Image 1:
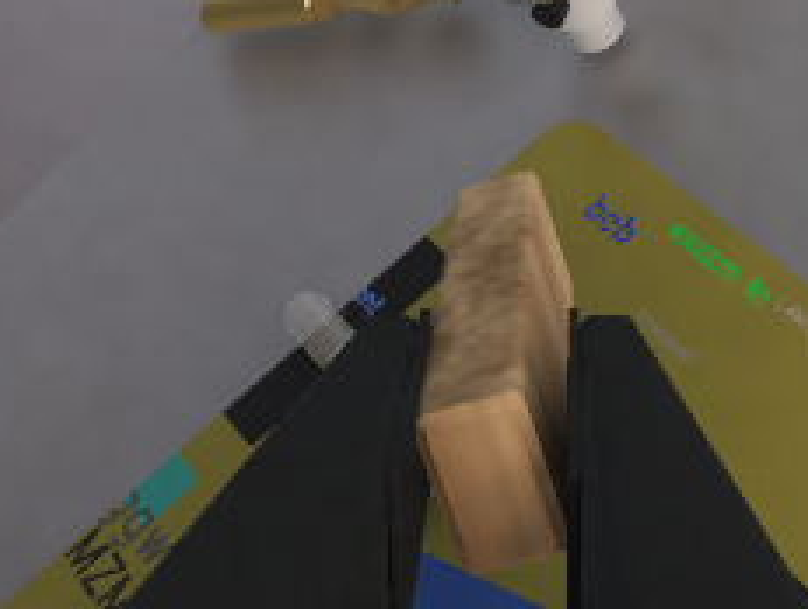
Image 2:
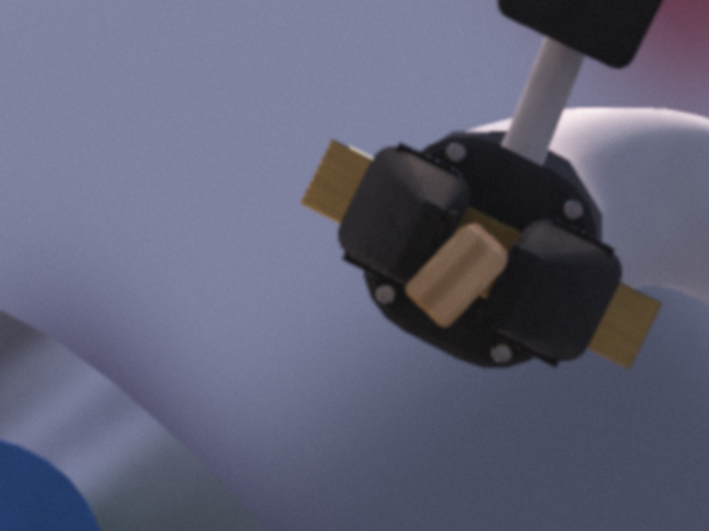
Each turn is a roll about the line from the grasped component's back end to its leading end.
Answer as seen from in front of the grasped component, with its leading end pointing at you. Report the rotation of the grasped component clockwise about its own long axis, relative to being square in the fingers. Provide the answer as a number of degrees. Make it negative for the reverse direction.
17
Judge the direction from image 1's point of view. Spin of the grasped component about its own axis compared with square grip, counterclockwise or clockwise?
counterclockwise
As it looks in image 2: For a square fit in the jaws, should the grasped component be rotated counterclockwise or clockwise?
counterclockwise
